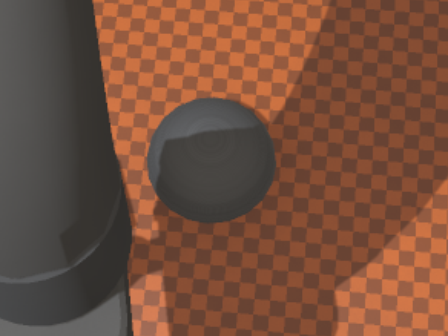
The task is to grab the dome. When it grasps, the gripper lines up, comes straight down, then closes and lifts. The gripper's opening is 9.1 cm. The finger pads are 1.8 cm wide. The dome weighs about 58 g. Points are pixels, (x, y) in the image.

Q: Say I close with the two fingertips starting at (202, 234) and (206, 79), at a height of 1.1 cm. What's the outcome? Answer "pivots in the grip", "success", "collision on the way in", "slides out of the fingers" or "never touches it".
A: success
